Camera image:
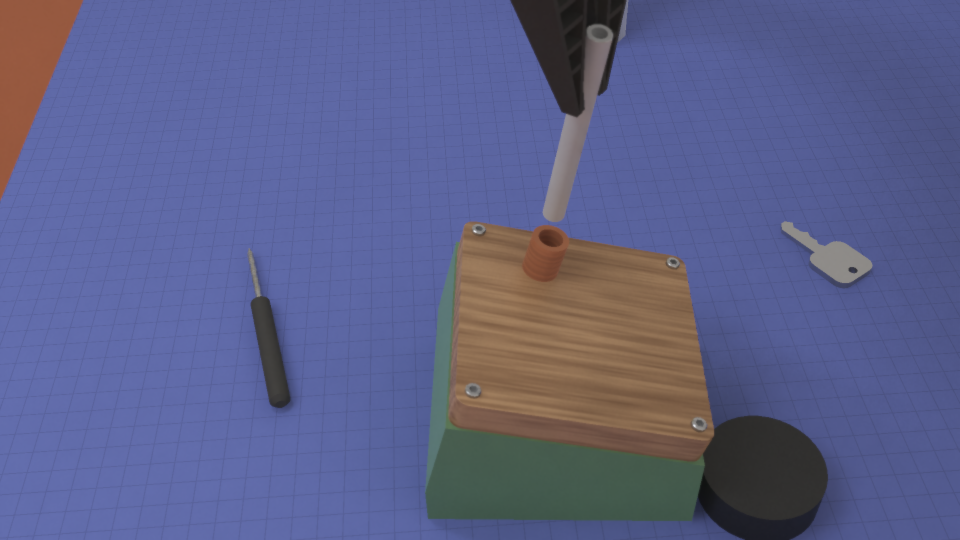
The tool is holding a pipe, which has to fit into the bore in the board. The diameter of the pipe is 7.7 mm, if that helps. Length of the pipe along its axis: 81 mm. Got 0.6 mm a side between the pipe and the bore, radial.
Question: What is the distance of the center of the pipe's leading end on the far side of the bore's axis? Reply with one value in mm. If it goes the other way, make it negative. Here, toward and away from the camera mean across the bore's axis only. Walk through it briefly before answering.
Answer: Tip at (553, 213), bore at (550, 238)
Gap along the axis ≈ 10.0 mm
Pushed straight in, it lands at (546, 234)
Its miss has a component of 2.3 px farther from the camera
Scale that way ≈ 1.85 px/mm
Offset = 2.3 / 1.85 = 1.2 mm
Answer: 1.2
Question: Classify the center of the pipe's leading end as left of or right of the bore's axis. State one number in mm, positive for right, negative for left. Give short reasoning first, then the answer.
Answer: Tip at (553, 213), bore at (550, 238)
Gap along the axis ≈ 10.0 mm
Pushed straight in, it lands at (546, 234)
Its miss has a component of 5.6 px left
Scale that way ≈ 2.84 px/mm
Offset = 5.6 / 2.84 = 2.0 mm
Answer: -2.0
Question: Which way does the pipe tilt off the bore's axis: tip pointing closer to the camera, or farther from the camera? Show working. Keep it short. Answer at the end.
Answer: Tip at (553, 213)
50 mm back along its center line: (579, 111)
If it were straight, that would be at (594, 96)
The difference has a component of 16.9 px closer to the camera
At about 1.79 px/mm, that's 16.9 / 1.79 = 9.4 mm
Its tail end leans asin(9.4 / 50) = 11° that way, so its tip points farther from the camera
Answer: farther
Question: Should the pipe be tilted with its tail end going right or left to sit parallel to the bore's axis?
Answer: right
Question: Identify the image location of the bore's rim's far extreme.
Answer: (553, 230)
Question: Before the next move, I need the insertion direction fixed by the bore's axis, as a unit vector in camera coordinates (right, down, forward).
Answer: [-0.21, 0.69, 0.69]
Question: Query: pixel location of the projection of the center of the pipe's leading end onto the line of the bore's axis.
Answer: (558, 217)
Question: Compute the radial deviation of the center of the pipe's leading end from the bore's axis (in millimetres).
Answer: 2.3
